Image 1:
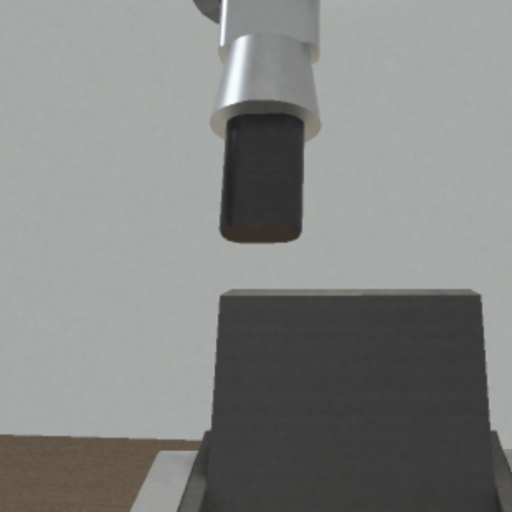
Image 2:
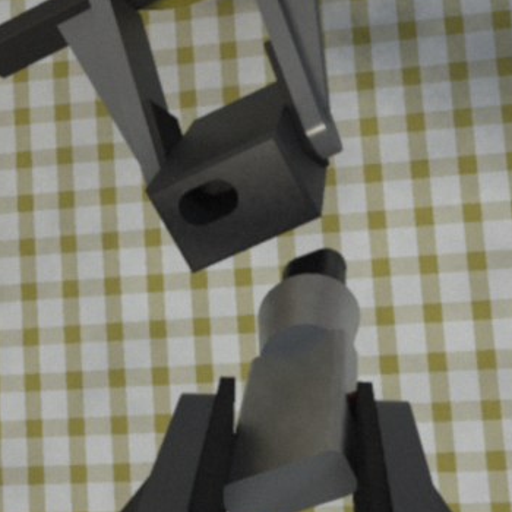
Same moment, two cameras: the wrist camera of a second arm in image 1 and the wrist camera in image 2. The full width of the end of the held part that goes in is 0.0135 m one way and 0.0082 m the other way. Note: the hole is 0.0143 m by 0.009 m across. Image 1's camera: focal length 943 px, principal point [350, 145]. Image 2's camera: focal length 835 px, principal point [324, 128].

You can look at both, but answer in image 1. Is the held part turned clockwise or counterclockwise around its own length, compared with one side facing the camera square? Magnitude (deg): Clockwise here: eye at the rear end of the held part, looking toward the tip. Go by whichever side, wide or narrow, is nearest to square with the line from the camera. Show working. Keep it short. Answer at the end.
Across its tip, its midline runs from [221, 235] to [299, 233]
Square to the camera, that would run from [221, 233] to [299, 235]
So it's rolled about 9° clockwise
So: 9° clockwise
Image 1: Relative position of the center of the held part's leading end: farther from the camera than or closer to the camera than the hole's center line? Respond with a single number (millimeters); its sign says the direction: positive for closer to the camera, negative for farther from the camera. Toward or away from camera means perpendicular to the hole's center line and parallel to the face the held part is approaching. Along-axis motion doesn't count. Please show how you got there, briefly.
Image 1: tip at [260, 234], hole at [383, 306]
Image 2: tip at [314, 269], hole at [208, 202]
Let g be the gap along the axis, d the offset away from image 1's camera, and s the offset to the right in image 1
s ≈ -18.4 mm
In image 1 it looks 11.7 mm out along the axis: 0.95 g - 0.31 d - 0.02 s = 11.7
In image 2 it looks 25.5 mm across the axis (right is positive): 0.81 d - 0.59 s = 25.5
Solving: g = 17.8 mm, d = 18.1 mm
So: -18.1
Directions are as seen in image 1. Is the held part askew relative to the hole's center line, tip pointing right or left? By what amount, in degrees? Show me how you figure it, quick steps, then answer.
Tip at [260, 234]
30 mm back along its center line: [267, 76]
If it were straight, that would be at [267, 76]
The difference has a component of 0.0 px left
At about 5.68 px/mm, that's 0.0 / 5.68 = 0.0 mm
Its rear end leans asin(0.0 / 30) = 0° that way
So: 0°
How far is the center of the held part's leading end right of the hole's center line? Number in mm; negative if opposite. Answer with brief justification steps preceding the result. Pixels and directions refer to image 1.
Tip at [260, 234], hole at [383, 306]
Gap along the axis ≈ 17.8 mm
Pushed straight in, it lands at [255, 342]
Its miss has a component of 127.0 px left
Scale that way ≈ 6.92 px/mm
Offset = 127.0 / 6.92 = 18.4 mm
So: -18.4
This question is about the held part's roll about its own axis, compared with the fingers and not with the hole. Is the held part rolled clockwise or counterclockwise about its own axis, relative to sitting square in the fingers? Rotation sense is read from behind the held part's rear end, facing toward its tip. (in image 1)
counterclockwise
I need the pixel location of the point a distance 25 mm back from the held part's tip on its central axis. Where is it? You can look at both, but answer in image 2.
[307, 331]
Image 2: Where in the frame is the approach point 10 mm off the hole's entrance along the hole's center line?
[200, 219]
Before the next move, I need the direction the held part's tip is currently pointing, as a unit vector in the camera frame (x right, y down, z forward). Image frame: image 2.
[0.04, -0.28, 0.96]
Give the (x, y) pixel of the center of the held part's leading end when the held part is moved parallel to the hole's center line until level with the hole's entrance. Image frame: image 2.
[318, 234]
